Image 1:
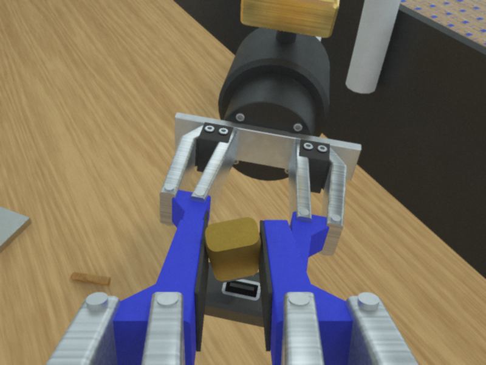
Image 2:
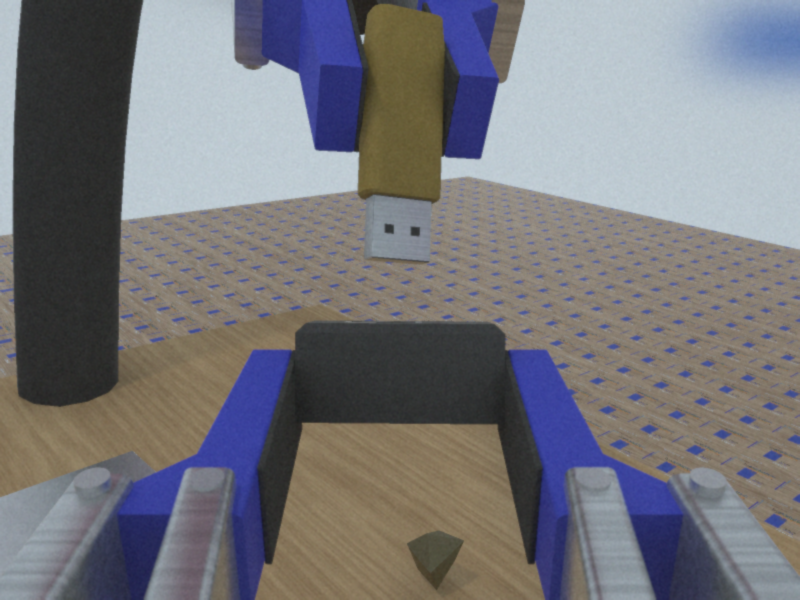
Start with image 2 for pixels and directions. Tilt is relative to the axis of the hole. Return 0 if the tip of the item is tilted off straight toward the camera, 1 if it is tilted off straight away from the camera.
0
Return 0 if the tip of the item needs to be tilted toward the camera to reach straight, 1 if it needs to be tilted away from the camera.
1
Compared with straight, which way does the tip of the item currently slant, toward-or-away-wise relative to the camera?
Toward the camera
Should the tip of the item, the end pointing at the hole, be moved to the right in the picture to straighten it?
Yes
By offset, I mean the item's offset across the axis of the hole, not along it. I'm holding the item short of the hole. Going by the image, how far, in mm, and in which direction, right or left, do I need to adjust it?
2.5 mm, left
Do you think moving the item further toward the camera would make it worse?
Yes
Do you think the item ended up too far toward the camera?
Yes
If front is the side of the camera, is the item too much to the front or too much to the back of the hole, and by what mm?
Too much to the front, 1.5 mm.
